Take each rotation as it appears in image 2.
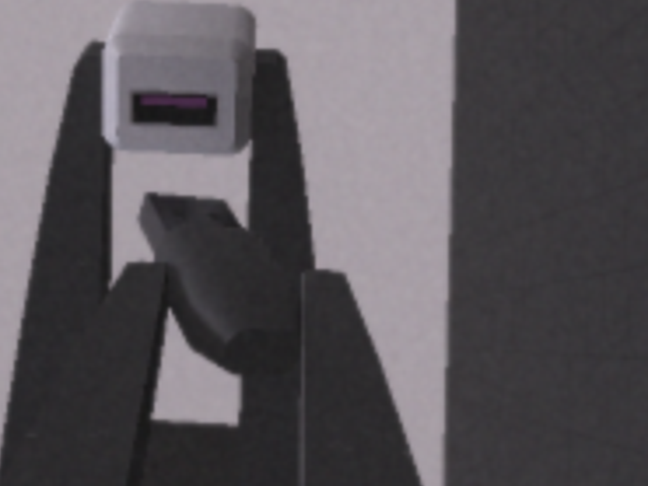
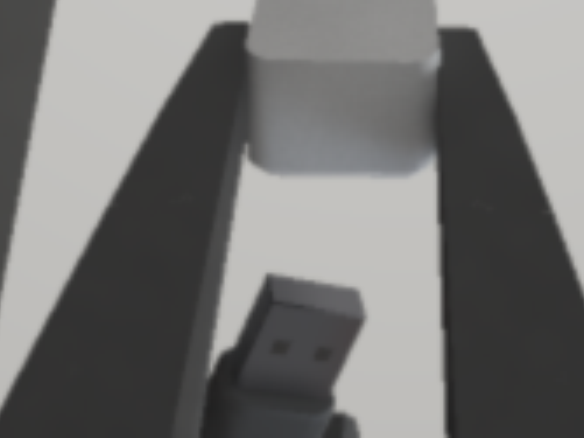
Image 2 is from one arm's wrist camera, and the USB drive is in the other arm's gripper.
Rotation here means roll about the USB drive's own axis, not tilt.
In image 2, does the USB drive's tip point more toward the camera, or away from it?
toward

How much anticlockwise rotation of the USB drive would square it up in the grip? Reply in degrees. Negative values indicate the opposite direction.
-14
